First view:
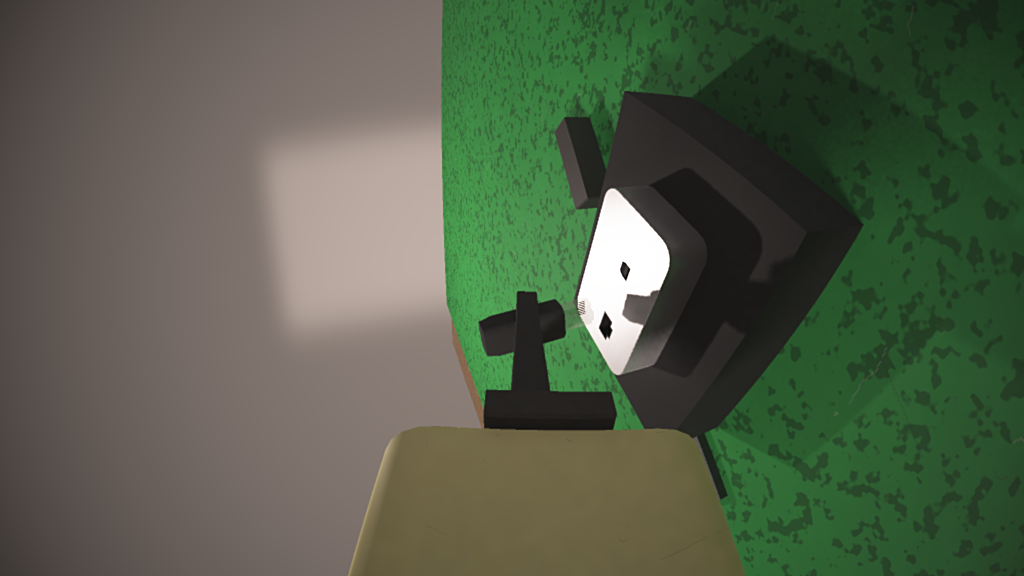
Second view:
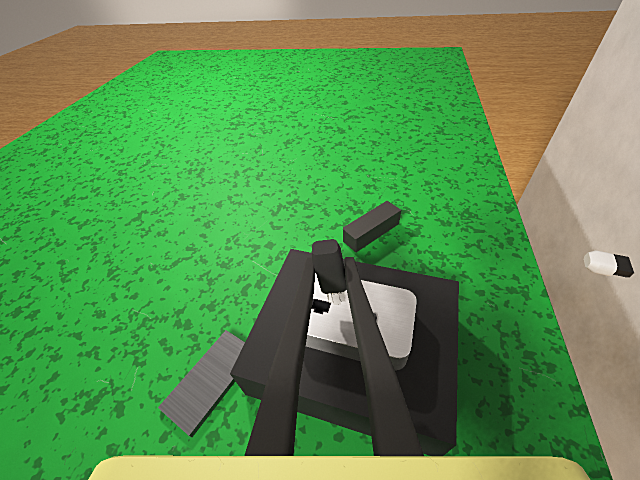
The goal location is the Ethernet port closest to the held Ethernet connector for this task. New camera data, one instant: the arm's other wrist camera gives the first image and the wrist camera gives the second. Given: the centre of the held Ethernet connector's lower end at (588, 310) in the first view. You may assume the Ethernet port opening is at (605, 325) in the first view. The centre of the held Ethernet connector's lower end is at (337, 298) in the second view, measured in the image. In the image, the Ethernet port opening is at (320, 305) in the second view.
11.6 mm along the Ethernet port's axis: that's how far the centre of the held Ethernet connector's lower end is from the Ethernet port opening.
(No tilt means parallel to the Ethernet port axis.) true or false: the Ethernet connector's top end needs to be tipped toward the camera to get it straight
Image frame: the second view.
true
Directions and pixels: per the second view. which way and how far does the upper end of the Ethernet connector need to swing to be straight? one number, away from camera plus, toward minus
-2°
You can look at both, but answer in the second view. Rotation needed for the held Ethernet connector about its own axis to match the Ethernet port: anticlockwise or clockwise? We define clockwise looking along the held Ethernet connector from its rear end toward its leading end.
clockwise
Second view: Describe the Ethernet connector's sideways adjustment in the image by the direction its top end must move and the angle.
Right, 6°
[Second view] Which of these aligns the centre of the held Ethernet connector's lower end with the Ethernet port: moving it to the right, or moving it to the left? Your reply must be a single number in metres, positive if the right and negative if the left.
-0.0122
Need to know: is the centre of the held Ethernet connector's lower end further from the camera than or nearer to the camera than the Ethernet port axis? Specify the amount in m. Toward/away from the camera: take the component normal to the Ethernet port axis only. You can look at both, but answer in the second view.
nearer, 0.0024 m
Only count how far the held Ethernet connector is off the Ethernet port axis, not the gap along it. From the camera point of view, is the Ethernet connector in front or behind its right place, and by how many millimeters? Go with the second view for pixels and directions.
In front, 2.4 mm
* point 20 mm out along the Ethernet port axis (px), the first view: (570, 332)
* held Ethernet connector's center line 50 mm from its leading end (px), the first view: (488, 337)
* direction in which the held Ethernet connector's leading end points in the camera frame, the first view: [0.95, -0.24, 0.21]
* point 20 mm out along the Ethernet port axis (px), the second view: (318, 290)
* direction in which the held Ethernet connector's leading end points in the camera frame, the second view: [0.18, 0.70, 0.70]
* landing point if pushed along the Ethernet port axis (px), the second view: (337, 307)
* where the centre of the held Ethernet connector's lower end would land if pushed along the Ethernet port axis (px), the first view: (609, 305)
